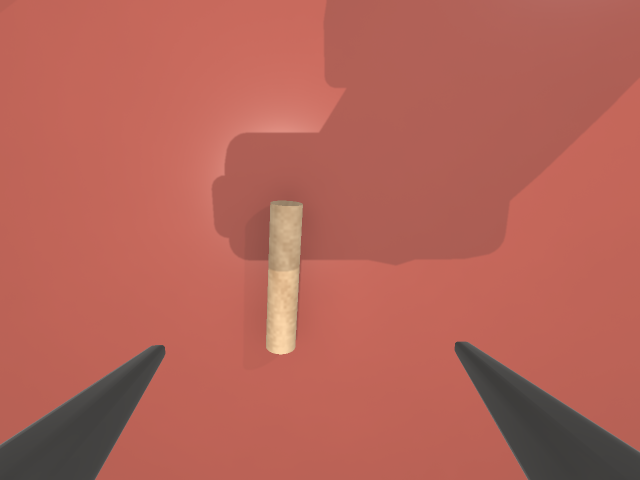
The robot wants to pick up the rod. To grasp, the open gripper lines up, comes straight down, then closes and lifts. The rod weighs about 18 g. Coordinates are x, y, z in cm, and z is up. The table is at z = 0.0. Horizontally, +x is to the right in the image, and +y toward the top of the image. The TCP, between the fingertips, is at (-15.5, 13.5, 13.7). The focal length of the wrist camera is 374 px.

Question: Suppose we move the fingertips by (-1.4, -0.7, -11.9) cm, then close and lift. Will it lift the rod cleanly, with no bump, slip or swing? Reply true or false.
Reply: false
